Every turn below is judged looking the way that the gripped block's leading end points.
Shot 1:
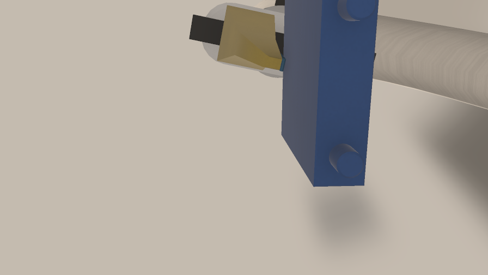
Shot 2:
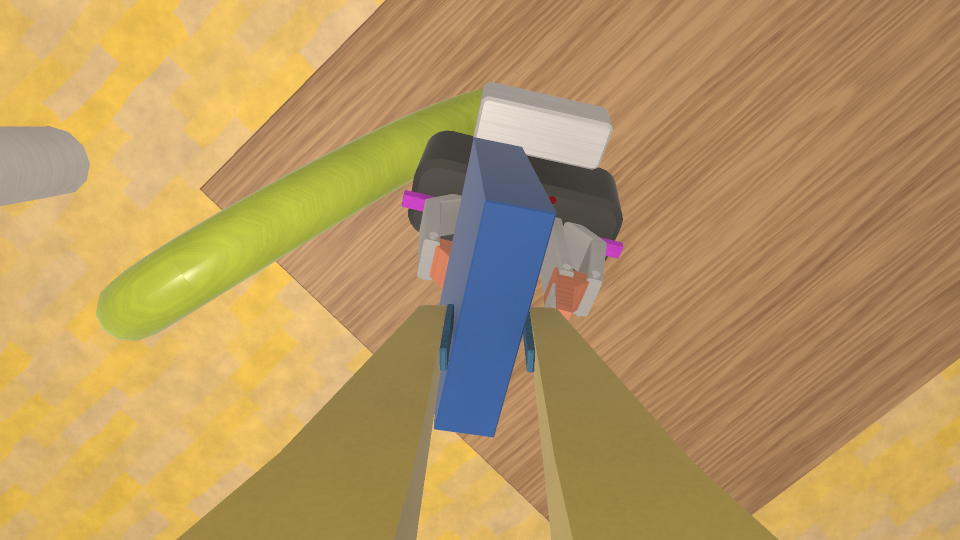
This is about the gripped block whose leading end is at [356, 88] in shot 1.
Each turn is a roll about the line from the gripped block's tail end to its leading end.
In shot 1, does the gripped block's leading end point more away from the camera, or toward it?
toward
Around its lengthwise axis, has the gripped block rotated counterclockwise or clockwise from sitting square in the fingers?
clockwise
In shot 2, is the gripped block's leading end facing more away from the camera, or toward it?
away
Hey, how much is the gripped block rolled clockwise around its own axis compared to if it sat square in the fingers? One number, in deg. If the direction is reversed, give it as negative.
11.4
